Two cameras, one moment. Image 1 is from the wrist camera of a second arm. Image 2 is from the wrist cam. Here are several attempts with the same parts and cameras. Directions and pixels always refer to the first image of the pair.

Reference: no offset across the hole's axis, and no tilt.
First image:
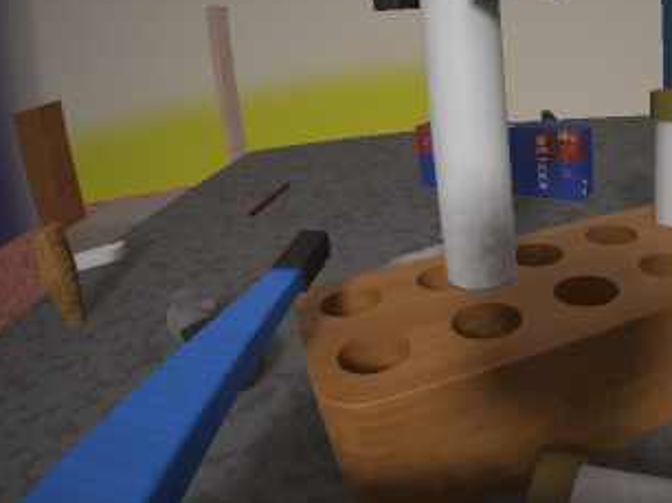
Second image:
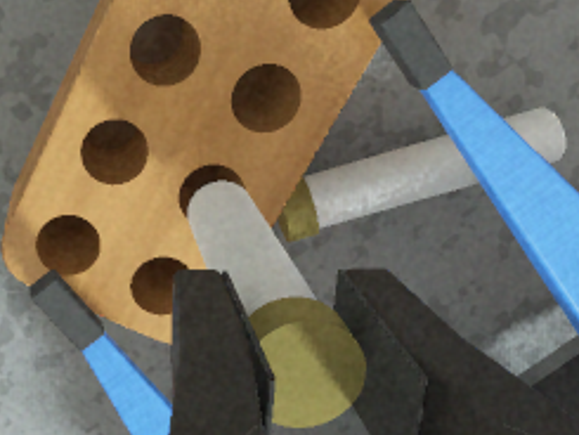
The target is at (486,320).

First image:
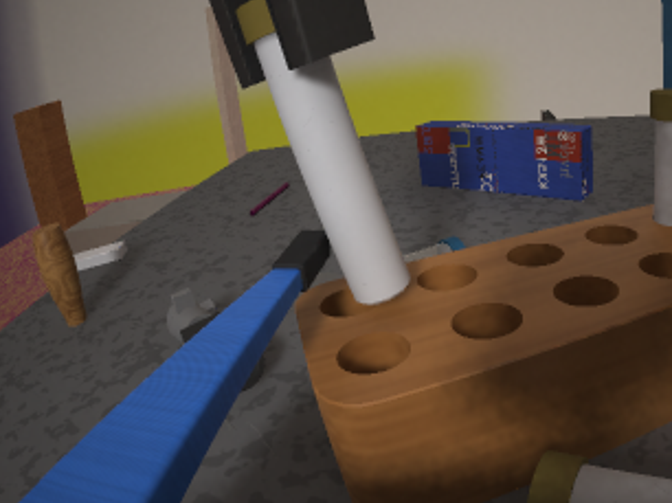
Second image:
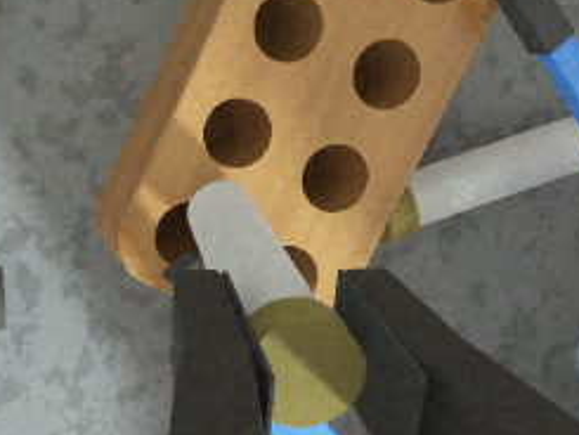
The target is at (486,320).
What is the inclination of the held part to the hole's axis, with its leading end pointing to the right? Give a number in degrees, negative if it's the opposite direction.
12
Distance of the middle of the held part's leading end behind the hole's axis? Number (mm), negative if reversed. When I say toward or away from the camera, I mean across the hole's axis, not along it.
19.2
